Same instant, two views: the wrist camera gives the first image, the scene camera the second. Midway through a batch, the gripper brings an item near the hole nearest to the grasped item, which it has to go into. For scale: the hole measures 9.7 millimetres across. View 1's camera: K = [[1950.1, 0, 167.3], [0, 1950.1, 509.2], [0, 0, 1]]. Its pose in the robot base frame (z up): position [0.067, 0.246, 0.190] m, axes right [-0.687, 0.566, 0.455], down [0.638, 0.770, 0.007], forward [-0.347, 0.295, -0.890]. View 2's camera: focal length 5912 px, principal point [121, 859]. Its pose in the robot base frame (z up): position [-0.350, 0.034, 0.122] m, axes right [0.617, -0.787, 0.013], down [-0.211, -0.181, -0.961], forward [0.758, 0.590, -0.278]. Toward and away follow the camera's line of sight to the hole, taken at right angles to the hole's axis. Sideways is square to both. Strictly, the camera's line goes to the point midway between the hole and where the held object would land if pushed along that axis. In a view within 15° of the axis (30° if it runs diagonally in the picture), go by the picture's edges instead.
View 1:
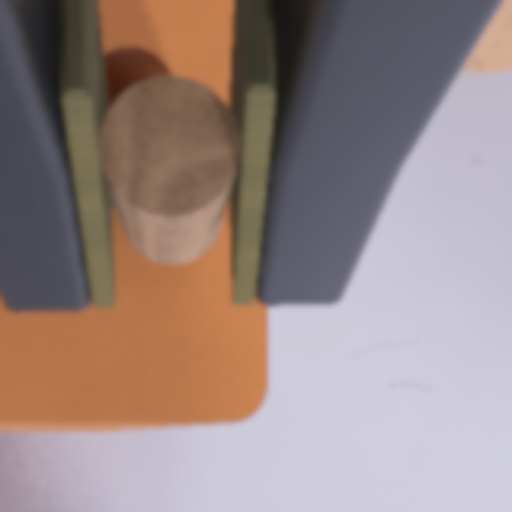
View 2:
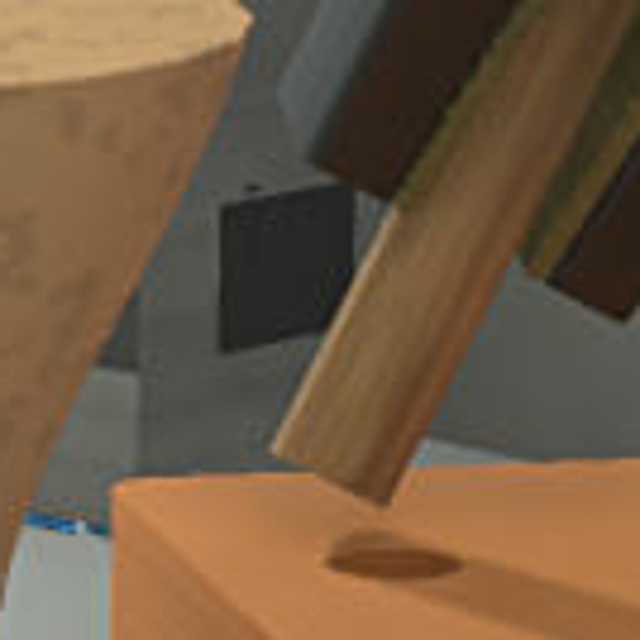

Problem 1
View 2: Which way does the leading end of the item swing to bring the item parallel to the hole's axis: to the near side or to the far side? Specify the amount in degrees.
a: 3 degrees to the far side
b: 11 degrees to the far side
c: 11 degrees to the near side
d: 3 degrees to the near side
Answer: b
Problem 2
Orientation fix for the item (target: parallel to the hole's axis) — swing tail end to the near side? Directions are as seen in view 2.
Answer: yes
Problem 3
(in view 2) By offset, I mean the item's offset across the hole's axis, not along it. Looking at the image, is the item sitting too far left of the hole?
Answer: Yes
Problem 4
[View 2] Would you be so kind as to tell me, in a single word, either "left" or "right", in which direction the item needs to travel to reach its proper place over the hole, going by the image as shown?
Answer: right
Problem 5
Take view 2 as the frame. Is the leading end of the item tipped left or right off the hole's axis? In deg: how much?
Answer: 25 degrees left
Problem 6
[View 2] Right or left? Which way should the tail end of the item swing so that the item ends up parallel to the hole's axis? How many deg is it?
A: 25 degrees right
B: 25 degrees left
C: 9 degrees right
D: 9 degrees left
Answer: B
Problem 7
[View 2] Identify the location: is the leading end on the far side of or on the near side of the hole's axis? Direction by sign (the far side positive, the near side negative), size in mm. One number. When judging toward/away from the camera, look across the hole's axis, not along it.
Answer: 10.1
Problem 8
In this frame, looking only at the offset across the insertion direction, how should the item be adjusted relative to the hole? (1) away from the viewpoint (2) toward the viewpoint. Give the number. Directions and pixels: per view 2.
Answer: 2
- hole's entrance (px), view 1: [133, 98]
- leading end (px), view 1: [171, 213]
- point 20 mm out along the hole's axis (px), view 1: [238, 54]
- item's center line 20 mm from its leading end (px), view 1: [170, 190]
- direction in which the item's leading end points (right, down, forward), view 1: [0.00, -0.06, 1.00]
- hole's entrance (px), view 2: [393, 564]
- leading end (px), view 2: [328, 480]
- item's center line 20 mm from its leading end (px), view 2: [454, 230]
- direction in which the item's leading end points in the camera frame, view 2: [-0.45, 0.89, 0.10]
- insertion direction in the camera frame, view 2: [-0.01, 0.96, 0.28]
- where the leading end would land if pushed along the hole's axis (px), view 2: [327, 530]
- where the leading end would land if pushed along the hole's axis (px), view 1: [153, 218]
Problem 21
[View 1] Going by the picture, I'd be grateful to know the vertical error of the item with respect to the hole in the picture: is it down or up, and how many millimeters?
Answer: Down, 11.0 mm
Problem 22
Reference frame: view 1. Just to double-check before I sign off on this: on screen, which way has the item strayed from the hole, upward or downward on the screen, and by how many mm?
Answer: Downward, 11.0 mm
